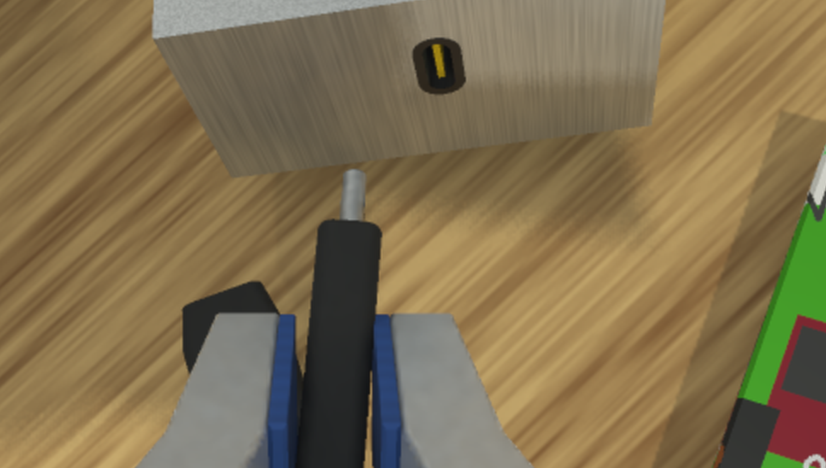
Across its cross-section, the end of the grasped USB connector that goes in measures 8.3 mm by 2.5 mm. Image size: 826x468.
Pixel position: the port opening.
[439, 67]
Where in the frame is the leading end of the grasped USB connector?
[354, 186]
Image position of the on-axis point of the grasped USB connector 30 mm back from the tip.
[331, 455]
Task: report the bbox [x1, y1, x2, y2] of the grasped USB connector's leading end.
[342, 168, 366, 203]
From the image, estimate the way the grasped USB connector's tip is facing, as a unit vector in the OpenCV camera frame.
[0.08, -0.95, 0.30]
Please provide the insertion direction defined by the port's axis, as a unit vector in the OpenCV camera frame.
[-0.03, -0.94, 0.33]
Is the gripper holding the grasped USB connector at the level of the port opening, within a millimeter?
No
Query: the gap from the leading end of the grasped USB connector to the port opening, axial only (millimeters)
15.1 mm
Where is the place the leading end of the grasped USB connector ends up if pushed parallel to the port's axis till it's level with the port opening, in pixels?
[349, 65]
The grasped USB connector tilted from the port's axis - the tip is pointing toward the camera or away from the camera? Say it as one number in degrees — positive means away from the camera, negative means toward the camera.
-0.7
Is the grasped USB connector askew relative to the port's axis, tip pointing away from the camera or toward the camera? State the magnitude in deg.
Toward, 0.7°
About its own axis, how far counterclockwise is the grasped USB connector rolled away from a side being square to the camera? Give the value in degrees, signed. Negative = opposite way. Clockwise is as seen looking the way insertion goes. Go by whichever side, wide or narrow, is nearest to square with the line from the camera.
+1.1
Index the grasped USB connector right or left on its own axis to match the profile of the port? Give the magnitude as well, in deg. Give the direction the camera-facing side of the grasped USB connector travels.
Left, 11.1°
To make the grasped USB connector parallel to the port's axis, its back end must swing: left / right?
Right
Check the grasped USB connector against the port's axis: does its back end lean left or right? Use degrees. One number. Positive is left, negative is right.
+6.7
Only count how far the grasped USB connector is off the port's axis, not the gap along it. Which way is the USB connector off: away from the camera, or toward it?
toward
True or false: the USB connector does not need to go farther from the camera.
False
